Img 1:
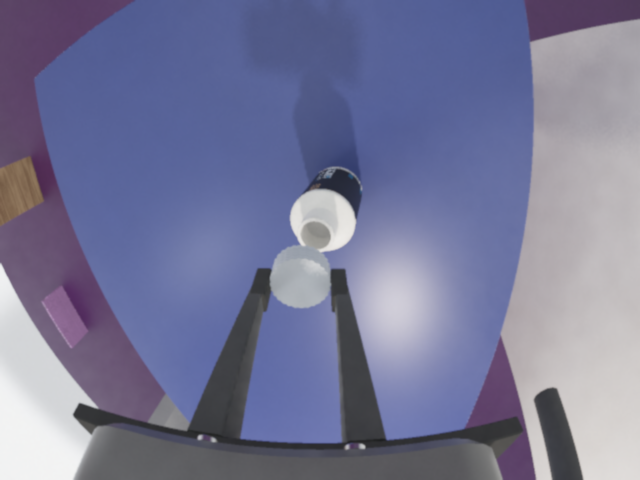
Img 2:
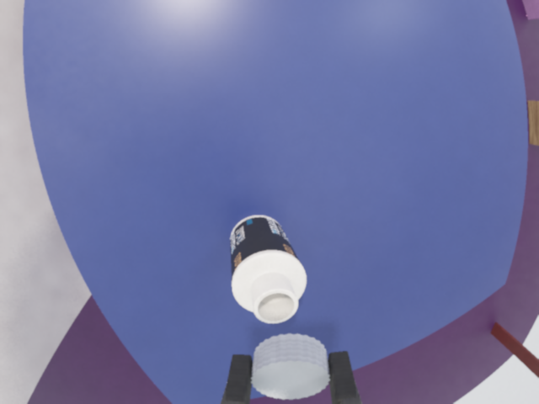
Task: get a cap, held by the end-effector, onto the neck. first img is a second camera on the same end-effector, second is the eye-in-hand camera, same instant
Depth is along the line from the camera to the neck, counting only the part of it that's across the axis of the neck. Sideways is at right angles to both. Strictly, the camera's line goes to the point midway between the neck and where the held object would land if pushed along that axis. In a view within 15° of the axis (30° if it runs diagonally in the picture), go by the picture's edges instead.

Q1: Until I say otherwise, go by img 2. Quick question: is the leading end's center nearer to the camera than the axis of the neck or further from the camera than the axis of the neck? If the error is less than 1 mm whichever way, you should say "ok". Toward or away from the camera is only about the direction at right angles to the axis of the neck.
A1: Nearer
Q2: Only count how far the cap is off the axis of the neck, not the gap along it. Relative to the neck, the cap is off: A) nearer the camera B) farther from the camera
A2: A
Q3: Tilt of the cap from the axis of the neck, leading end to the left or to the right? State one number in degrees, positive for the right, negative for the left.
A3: 12
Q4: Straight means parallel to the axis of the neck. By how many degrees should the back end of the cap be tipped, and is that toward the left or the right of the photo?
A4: 12°, toward the right.
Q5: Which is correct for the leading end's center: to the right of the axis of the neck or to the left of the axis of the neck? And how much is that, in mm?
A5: 0 mm
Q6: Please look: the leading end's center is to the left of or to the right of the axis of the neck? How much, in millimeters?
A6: 0 mm
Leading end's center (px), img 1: (301, 270)
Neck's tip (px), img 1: (315, 235)
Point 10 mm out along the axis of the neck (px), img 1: (311, 243)
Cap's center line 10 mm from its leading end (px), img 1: (300, 281)
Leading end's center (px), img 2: (290, 356)
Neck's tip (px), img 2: (276, 307)
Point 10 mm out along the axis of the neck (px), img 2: (279, 320)
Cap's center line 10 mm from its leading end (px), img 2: (290, 376)
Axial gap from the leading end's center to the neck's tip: 35 mm
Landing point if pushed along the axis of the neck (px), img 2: (275, 305)
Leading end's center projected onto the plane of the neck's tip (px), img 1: (316, 238)
